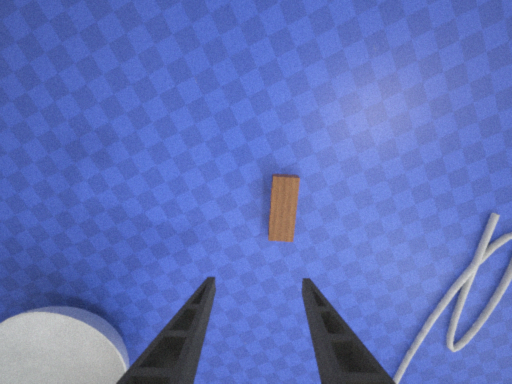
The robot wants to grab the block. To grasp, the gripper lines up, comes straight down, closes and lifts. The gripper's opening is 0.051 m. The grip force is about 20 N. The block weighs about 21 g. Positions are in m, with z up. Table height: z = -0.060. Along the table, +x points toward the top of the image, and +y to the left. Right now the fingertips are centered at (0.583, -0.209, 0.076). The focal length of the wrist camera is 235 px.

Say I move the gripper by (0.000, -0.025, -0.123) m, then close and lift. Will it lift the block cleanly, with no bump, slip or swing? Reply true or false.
true

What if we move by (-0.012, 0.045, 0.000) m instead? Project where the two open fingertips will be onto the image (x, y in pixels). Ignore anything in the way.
(142, 300) and (225, 302)

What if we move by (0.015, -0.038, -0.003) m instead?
(280, 259) and (368, 260)

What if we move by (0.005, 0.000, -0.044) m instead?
(225, 241) and (292, 242)

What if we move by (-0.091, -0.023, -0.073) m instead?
(256, 316) and (308, 317)
